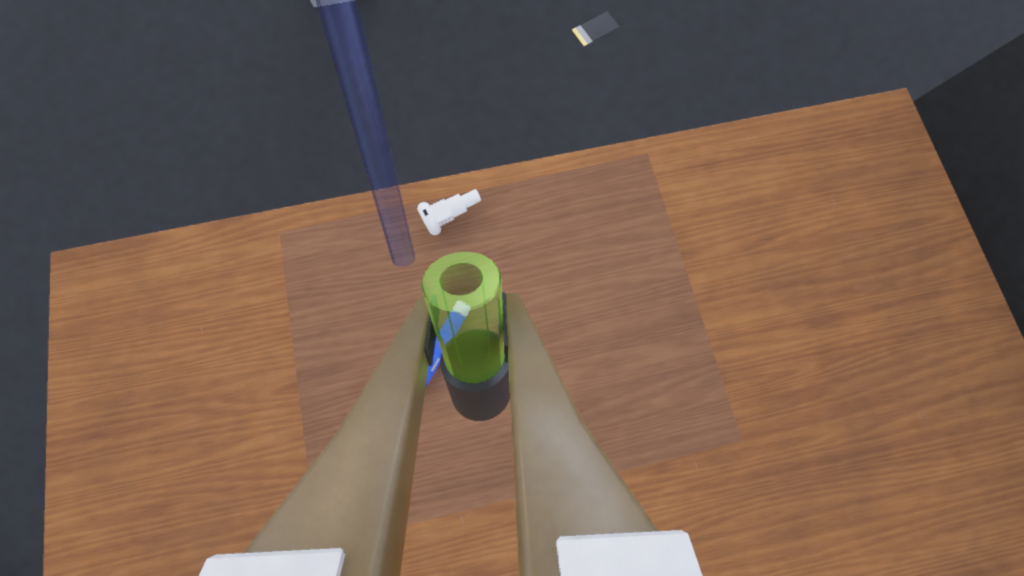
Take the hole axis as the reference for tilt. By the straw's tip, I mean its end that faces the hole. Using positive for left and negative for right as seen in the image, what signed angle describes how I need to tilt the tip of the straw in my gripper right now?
-3°

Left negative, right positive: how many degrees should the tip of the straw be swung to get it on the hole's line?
3°

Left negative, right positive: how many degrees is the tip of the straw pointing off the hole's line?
-3°

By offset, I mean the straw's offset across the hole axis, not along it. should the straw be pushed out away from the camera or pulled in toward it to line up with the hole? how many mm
pulled in toward the camera, 8.7 mm

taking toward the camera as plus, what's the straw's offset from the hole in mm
-8.7 mm

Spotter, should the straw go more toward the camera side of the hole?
Yes

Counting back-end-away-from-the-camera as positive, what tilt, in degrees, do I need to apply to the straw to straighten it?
-6 degrees

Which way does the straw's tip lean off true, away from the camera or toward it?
Toward

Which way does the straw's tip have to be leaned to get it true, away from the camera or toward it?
Away

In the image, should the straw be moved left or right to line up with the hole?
Right

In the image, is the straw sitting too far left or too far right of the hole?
Left
